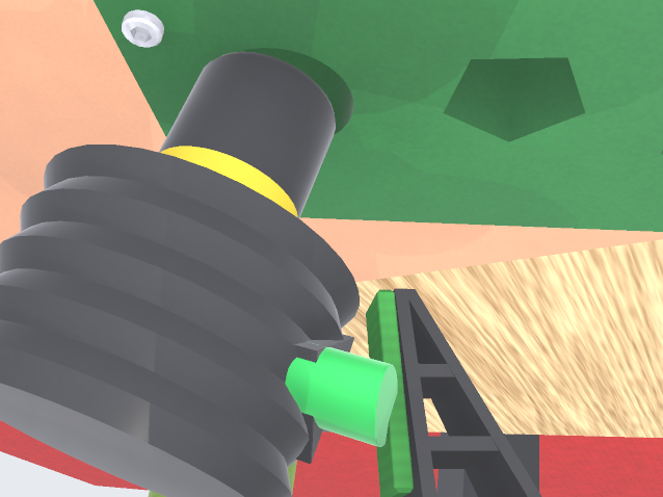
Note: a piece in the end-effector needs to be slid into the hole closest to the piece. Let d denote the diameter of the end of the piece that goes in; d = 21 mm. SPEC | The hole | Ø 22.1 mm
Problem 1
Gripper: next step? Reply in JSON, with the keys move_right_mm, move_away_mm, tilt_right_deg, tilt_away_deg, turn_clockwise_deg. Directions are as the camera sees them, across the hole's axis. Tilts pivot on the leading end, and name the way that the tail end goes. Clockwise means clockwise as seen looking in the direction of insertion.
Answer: {"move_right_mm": 1.4, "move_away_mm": 1.7, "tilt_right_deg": 11, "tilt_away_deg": -1, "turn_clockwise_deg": 0}
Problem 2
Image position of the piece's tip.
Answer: (268, 102)
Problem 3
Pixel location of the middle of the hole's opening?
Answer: (278, 100)
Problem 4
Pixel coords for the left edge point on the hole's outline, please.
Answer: (205, 85)
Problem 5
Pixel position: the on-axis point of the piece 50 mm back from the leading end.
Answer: (116, 425)
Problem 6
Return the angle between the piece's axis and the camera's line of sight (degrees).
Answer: 55°
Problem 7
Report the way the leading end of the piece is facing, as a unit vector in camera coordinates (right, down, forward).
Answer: [0.37, -0.83, 0.42]
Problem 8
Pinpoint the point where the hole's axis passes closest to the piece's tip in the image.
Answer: (276, 111)
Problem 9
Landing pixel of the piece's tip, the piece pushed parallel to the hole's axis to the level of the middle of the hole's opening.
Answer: (270, 91)
